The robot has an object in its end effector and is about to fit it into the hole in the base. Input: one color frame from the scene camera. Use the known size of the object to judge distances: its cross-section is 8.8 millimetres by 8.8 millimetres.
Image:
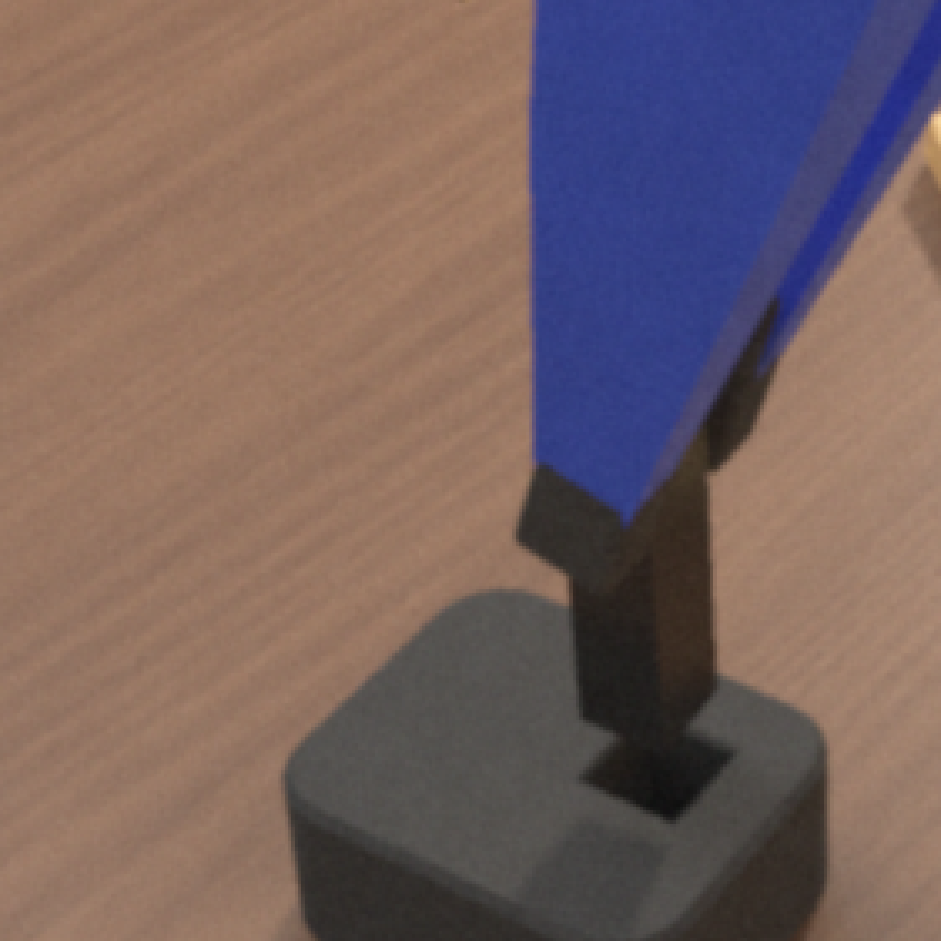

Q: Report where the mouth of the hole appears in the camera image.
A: (659, 765)

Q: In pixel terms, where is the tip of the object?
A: (649, 704)

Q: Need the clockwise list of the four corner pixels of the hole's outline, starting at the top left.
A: (645, 711), (736, 752), (673, 821), (581, 779)

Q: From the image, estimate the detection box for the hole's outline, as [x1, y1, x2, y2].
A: [581, 711, 736, 821]

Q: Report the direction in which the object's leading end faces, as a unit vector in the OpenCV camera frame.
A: [-0.06, 0.73, 0.68]

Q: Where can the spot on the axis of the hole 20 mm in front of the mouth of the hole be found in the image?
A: (651, 602)

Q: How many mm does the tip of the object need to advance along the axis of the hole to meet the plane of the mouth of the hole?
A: 7.2 mm

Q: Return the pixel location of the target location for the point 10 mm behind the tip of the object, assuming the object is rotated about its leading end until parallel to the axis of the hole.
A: (645, 622)

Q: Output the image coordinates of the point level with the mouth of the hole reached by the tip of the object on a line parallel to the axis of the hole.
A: (651, 761)

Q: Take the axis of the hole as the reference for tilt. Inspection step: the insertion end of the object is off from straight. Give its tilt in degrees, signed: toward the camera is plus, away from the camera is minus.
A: -5°

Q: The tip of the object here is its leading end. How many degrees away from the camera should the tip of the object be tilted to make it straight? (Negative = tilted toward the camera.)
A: -5°

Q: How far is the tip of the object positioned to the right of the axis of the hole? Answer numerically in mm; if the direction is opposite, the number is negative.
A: -0.6

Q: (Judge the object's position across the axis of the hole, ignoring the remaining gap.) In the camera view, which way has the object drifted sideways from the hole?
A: To the left

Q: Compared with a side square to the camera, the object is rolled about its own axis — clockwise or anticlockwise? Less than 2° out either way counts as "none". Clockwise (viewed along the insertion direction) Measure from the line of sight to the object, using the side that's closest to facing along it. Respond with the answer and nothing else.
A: Clockwise

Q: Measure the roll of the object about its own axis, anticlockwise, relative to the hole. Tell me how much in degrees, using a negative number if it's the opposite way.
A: 2

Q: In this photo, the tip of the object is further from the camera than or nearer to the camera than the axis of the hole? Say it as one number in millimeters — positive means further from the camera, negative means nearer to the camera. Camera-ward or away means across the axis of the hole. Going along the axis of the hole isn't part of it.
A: 0.6
